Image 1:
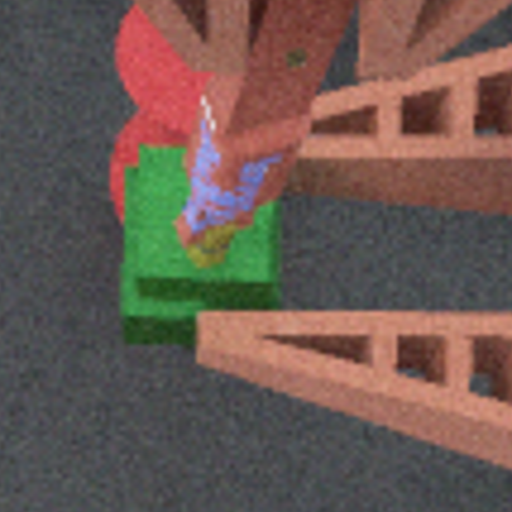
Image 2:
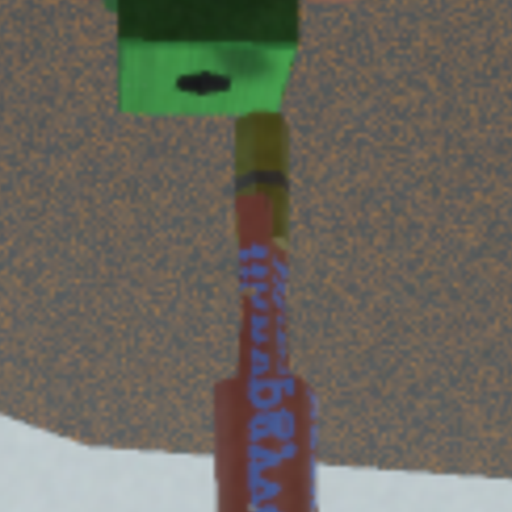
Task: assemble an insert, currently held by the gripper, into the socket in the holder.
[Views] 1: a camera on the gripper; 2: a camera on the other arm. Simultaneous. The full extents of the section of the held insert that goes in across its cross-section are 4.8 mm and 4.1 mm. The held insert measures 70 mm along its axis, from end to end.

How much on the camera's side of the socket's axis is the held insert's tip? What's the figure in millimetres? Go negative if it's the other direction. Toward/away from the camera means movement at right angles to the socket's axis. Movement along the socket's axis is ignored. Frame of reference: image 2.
-0.5
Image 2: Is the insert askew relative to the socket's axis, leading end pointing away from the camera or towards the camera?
away
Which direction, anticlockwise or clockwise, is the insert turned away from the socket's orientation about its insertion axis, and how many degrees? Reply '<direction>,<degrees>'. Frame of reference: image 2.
anticlockwise,21
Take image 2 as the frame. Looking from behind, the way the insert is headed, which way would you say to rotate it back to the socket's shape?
Clockwise.
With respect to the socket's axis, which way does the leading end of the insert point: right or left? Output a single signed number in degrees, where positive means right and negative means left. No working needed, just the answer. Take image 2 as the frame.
-1
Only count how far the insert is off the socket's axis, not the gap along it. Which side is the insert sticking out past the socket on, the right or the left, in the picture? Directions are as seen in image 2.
right
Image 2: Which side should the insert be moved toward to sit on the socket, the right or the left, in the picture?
left
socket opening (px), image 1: x=206, y=212
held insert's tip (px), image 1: x=205, y=248
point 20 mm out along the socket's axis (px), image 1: x=215, y=141
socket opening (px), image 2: x=203, y=83
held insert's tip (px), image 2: x=261, y=120
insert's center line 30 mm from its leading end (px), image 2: x=266, y=462
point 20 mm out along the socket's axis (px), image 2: x=202, y=314
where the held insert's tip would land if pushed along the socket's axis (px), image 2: x=261, y=85
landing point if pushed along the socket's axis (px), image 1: x=204, y=257
